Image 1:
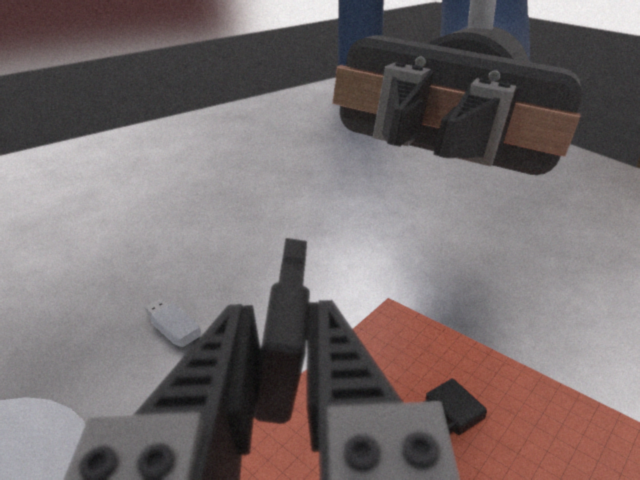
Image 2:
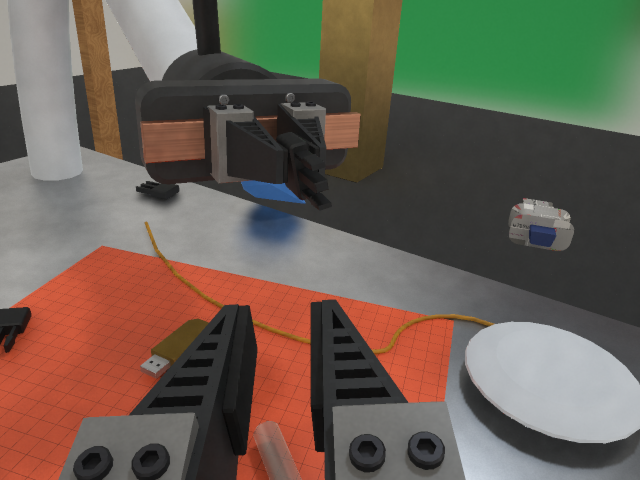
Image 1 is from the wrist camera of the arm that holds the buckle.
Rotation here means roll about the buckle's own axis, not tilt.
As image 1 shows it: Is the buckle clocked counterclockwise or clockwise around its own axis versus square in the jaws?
Clockwise
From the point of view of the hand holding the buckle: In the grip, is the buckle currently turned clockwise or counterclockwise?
Clockwise
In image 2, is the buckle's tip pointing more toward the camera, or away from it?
Toward
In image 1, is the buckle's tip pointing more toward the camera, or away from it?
Away
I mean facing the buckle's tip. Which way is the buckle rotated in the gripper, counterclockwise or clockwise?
Counterclockwise
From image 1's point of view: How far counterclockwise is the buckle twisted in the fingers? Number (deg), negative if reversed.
-12.6
